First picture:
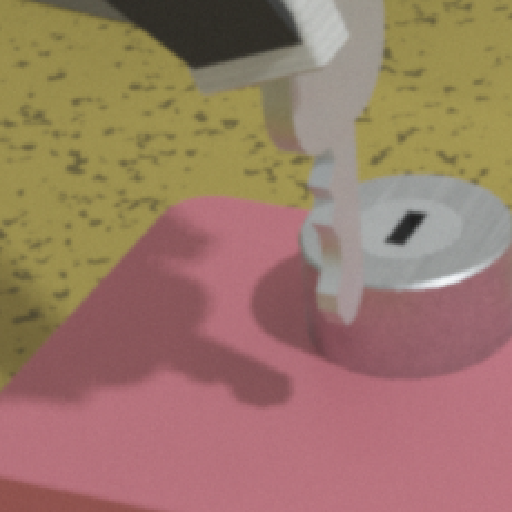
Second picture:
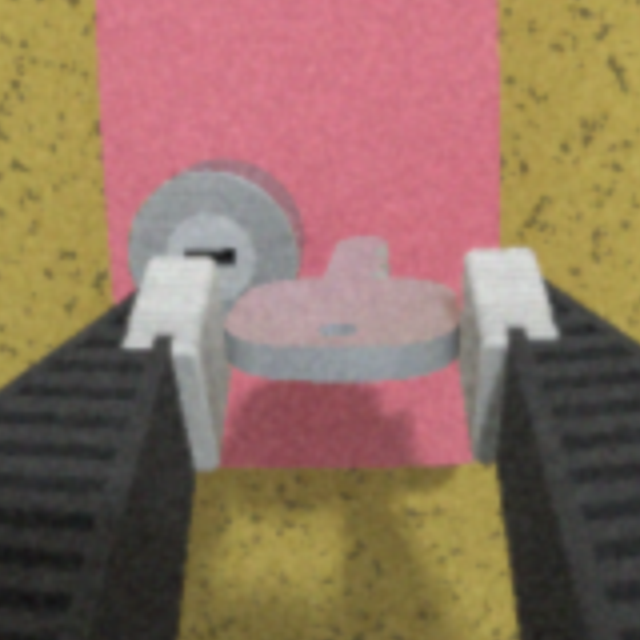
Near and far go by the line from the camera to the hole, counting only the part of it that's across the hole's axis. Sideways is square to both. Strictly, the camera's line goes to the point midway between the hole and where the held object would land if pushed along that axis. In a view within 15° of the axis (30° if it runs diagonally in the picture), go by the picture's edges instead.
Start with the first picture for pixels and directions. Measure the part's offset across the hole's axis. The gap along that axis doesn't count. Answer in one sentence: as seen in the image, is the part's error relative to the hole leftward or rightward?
Its error is leftward.

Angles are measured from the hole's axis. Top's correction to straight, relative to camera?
2° toward the camera.

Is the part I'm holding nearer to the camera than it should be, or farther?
It's nearer than it should be.
